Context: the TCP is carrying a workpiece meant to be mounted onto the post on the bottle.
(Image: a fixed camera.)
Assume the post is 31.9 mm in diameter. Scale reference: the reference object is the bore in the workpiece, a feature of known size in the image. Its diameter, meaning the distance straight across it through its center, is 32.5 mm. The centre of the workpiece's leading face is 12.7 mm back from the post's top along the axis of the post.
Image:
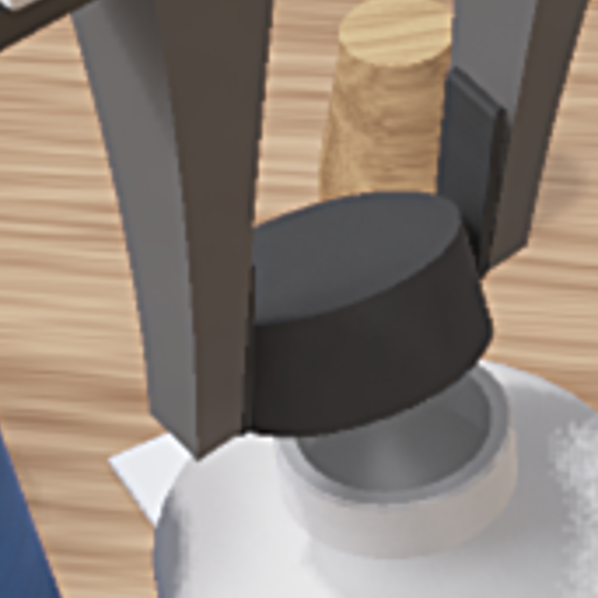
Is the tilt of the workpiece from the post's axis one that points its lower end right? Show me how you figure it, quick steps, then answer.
Lower end at (356, 366)
10 mm back along its center line: (333, 297)
If it were straight, that would be at (349, 308)
The difference has a component of 14.7 px left
At about 7.96 px/mm, that's 14.7 / 7.96 = 1.8 mm
Its rear end leans asin(1.8 / 10) = 10° that way, so its lower end points right
Final answer: yes
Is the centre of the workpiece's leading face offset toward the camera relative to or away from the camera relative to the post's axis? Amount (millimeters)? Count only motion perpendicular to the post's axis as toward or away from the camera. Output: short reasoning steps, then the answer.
Lower end at (356, 366), post at (393, 421)
Gap along the axis ≈ 12.7 mm
Pushed straight on, it lands at (365, 436)
Its miss has a component of 12.5 px toward the camera
Scale that way ≈ 5.31 px/mm
Offset = 12.5 / 5.31 = 2.4 mm
Final answer: toward, 2.4 mm
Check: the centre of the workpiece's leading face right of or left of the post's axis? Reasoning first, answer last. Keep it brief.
Lower end at (356, 366), post at (393, 421)
Gap along the axis ≈ 12.7 mm
Pushed straight on, it lands at (365, 436)
Its miss has a component of 29.7 px left
Scale that way ≈ 7.64 px/mm
Offset = 29.7 / 7.64 = 3.9 mm
Final answer: left
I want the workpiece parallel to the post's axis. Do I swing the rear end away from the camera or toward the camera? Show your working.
If it were straight, the workpiece would be seen about 47° from end-on
It's seen about 66° from end-on
Its rear end leans 66 - 47 = 19° away from the camera, so its lower end points toward the camera
Final answer: toward
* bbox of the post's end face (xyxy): [277, 342, 508, 504]
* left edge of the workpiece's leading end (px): (218, 406)
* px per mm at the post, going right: 7.6
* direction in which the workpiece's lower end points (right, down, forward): [0.25, 0.85, 0.46]
